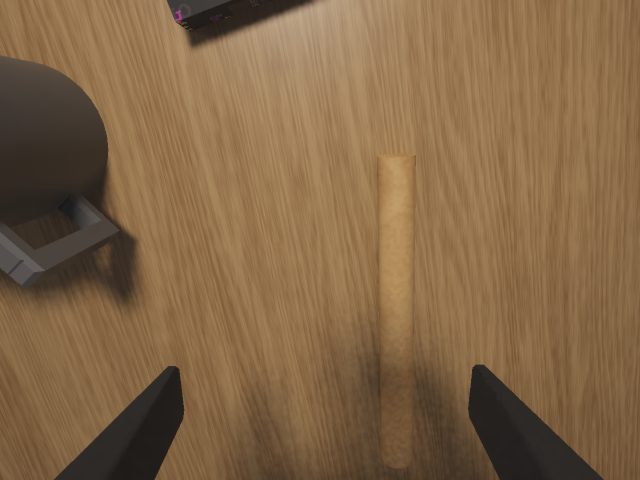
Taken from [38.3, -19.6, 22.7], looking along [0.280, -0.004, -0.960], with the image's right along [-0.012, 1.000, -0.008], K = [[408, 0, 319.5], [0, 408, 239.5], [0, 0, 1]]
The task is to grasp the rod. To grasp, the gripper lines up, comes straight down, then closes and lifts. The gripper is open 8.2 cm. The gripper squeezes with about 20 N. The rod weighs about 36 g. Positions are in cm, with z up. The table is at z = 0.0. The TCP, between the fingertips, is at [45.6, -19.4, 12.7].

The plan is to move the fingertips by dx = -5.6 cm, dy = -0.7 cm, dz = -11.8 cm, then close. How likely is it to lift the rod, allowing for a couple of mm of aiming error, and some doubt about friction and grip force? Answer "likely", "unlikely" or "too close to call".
unlikely

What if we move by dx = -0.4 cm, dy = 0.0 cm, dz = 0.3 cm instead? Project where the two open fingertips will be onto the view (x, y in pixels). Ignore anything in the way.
[176, 385] and [476, 383]

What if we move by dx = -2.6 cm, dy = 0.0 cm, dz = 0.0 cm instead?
[173, 305] and [481, 303]

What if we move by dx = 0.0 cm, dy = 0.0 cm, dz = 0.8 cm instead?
[171, 410] and [481, 408]

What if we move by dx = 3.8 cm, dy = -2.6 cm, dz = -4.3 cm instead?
[160, 402] and [359, 402]
